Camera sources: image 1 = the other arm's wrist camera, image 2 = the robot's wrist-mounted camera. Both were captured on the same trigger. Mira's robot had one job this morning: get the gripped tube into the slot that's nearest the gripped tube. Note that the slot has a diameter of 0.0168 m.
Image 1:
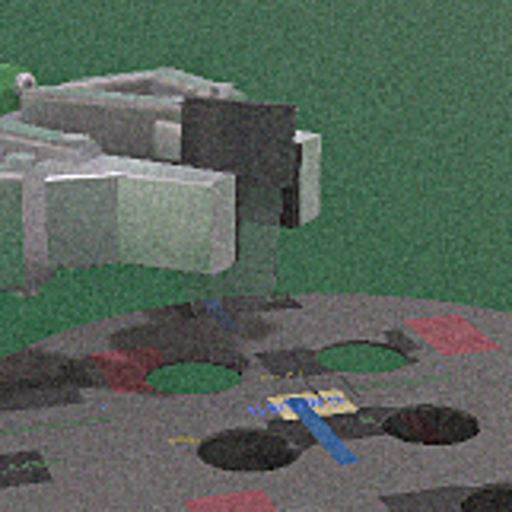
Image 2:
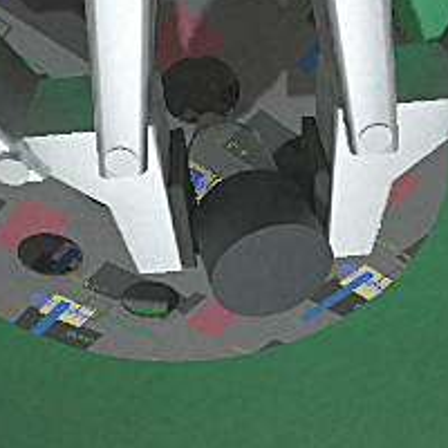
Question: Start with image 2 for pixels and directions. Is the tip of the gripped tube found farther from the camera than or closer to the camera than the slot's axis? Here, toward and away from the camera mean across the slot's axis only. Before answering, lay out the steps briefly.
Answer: Image 2: tip at (208, 120), slot at (199, 94)
Image 1: tip at (224, 363), slot at (193, 371)
Let g be the gap along the axis, d the offset away from image 2's camera, and s the offset to the right in image 2
s ≈ 1.5 mm
In image 2 it looks 5.5 mm out along the axis: 0.54 g + 0.84 d - 0.01 s = 5.5
In image 1 it looks 1.3 mm out along the axis: 0.92 g - 0.21 d + 0.32 s = 1.3
Solving: g = 2.1 mm, d = 5.2 mm
=> Farther

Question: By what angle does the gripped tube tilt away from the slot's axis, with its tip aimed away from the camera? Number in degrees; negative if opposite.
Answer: 4
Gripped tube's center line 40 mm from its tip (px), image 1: (238, 134)
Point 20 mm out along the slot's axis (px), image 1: (194, 263)
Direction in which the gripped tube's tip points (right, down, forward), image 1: [-0.08, 0.99, 0.12]
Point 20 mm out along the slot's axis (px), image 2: (201, 154)
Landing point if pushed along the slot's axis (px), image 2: (207, 115)
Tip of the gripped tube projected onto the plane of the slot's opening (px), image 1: (224, 374)

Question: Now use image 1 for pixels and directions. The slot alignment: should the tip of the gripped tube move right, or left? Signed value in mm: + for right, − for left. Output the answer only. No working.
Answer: -5.2

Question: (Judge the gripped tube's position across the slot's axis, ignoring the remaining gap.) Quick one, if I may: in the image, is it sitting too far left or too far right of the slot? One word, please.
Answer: right
